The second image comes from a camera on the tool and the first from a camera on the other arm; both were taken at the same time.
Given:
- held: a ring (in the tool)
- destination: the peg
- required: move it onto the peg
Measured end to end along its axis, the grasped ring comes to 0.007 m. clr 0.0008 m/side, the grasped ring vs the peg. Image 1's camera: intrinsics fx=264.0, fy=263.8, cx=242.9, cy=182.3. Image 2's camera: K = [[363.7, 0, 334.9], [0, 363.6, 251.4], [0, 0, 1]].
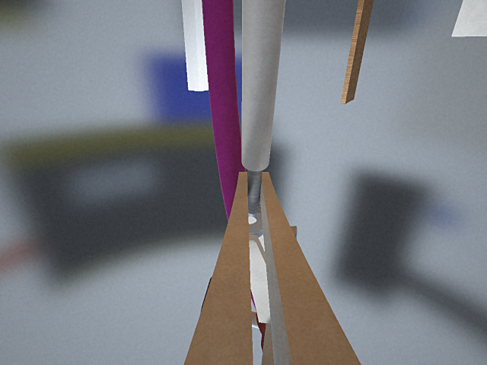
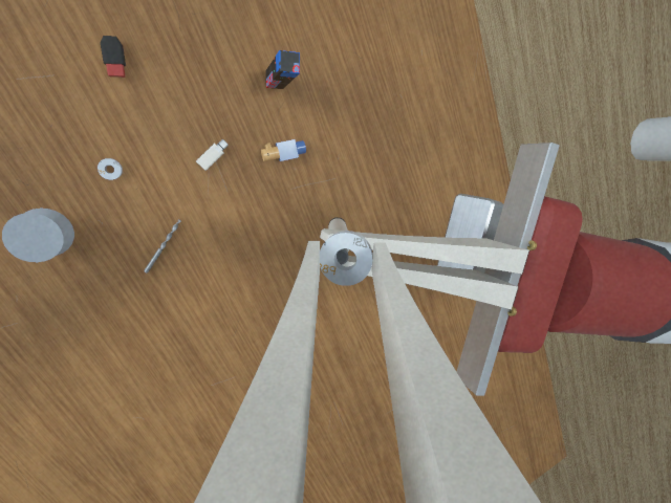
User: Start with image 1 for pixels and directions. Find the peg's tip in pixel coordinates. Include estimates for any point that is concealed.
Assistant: (252, 210)

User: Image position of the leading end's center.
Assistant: (250, 216)

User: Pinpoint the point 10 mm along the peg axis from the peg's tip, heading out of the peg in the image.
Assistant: (252, 221)

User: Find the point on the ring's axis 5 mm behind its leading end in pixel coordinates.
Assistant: (250, 221)

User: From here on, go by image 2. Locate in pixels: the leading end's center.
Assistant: (347, 256)

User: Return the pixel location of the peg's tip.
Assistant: (340, 257)

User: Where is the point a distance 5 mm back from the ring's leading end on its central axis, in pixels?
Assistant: (345, 258)

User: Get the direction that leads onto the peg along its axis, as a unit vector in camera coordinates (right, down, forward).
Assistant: [0.00, -0.18, 0.98]

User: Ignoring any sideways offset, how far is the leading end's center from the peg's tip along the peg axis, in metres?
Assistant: 0.0029 m

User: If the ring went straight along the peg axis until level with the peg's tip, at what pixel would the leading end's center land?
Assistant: (346, 254)

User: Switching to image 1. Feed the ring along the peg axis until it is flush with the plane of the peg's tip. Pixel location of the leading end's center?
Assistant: (250, 213)

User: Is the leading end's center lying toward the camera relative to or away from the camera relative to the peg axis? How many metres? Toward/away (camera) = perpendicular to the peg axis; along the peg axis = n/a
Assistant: 0.0024 m toward

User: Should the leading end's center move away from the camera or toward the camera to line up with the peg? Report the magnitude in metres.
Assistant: 0.0024 m away

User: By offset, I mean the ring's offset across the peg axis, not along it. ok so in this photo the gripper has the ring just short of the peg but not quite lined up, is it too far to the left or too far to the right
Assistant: too far to the left

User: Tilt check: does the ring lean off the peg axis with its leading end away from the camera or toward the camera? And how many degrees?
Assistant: 7° toward

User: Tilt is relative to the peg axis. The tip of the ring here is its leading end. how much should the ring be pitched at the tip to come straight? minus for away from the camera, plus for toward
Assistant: -7°
